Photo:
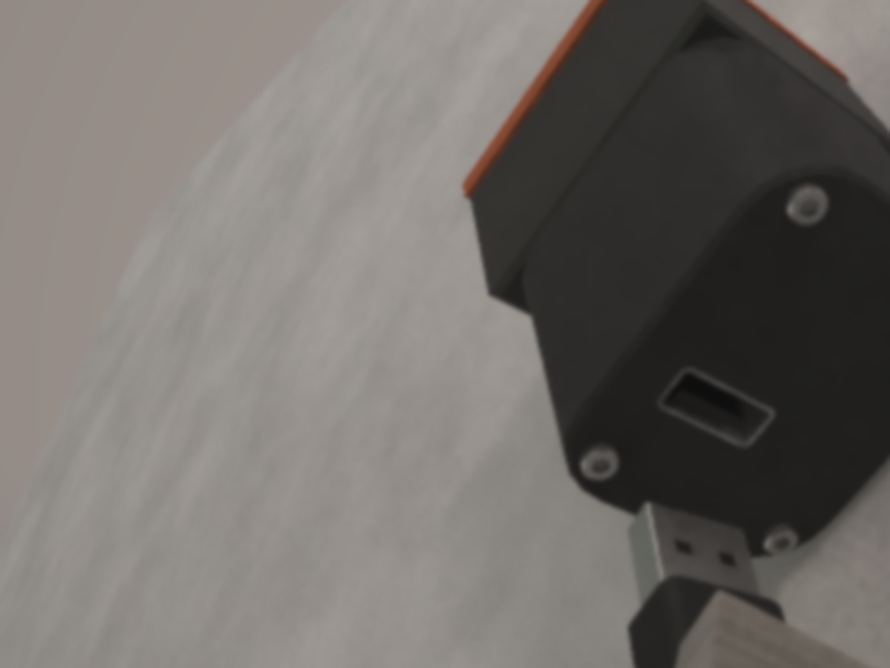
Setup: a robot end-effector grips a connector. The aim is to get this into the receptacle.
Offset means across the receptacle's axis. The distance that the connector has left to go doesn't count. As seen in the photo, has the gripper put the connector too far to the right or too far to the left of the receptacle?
It has put it too far to the left.

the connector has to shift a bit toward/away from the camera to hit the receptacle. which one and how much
toward, 4.7 mm

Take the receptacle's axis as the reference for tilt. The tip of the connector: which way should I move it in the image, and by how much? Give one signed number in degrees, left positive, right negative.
5°

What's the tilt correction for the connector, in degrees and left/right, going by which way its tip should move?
5° left

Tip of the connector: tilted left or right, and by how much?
Right by 5°

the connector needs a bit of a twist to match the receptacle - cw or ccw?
cw

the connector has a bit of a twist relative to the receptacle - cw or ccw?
ccw
